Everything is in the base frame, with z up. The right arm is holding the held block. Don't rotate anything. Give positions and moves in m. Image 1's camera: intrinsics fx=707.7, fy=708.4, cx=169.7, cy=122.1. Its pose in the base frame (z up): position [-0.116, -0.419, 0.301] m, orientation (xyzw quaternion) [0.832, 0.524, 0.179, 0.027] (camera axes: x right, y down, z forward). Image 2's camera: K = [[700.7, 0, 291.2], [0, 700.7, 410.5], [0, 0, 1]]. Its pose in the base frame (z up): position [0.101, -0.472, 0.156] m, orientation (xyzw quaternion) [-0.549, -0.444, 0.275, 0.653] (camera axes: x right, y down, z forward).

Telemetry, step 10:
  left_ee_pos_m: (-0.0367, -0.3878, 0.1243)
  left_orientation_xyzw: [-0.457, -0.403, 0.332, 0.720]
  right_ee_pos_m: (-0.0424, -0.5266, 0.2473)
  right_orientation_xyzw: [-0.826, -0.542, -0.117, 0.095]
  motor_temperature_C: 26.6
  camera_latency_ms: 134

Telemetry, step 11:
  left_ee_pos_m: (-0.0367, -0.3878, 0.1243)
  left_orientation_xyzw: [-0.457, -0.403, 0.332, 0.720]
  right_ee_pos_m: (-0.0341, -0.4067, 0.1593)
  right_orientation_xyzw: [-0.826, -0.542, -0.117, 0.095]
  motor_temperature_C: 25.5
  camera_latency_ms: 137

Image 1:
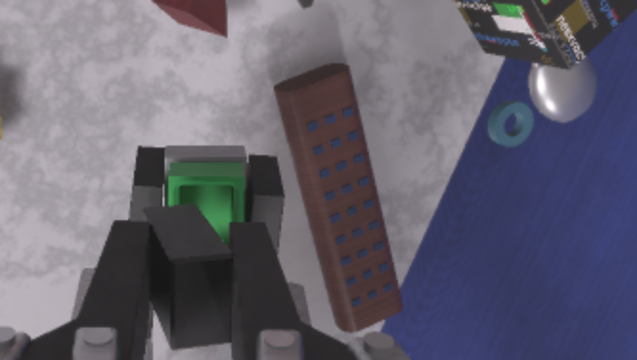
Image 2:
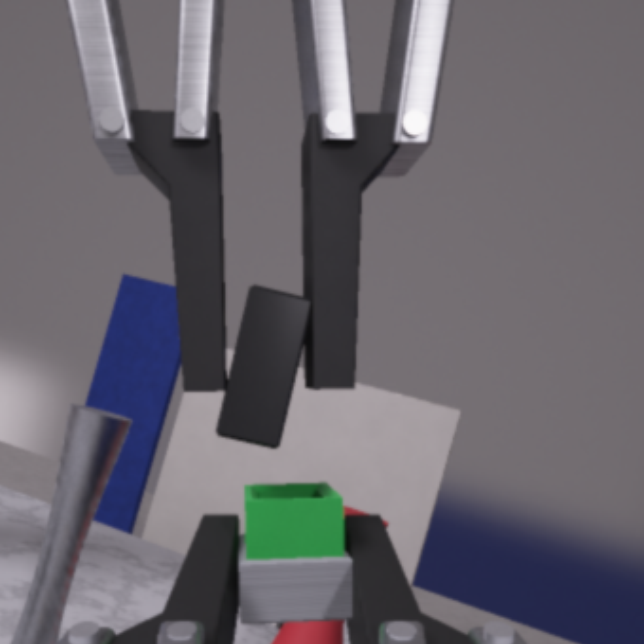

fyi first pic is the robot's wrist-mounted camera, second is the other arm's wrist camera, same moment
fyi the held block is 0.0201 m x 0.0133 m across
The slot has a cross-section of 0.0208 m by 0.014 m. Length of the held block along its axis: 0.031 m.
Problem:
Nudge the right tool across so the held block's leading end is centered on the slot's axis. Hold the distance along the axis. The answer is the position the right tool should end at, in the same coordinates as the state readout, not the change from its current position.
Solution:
(-0.0310, -0.3985, 0.1620)
